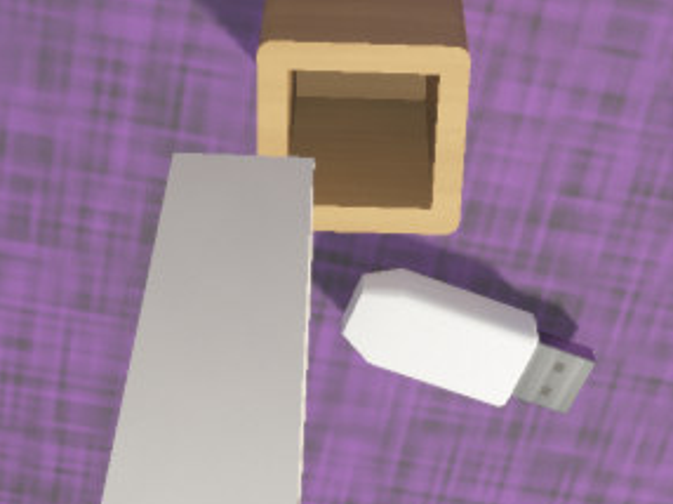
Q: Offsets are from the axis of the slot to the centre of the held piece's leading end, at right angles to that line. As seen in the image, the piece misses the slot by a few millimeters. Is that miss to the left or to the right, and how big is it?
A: To the left, 14.3 mm

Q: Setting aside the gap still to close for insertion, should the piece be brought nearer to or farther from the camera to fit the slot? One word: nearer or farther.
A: nearer

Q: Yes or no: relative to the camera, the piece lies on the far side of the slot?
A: Yes

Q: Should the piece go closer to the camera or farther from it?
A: Closer
